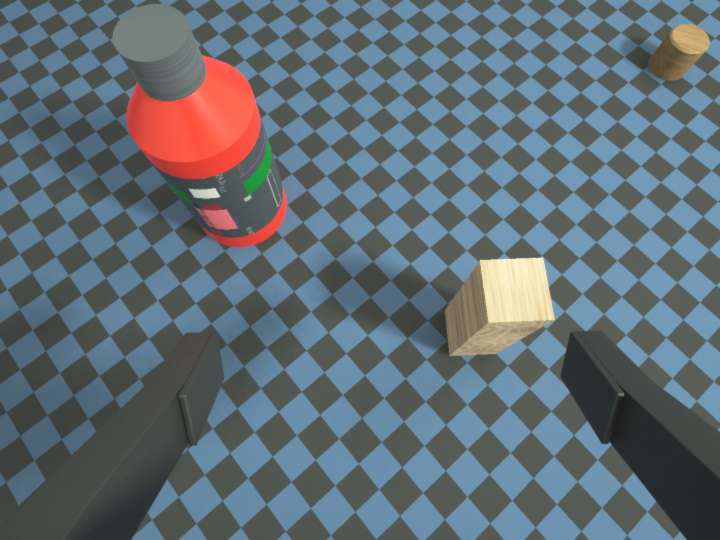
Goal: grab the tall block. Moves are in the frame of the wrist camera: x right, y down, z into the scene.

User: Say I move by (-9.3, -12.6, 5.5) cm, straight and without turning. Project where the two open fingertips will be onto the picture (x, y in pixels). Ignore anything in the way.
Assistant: (45, 41) and (293, 39)

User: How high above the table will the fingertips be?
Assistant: 11.7 cm

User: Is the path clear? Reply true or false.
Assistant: true

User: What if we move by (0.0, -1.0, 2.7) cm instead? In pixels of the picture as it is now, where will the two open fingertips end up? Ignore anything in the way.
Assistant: (243, 313) and (531, 312)

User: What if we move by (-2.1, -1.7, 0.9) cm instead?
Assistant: (165, 297) and (488, 296)
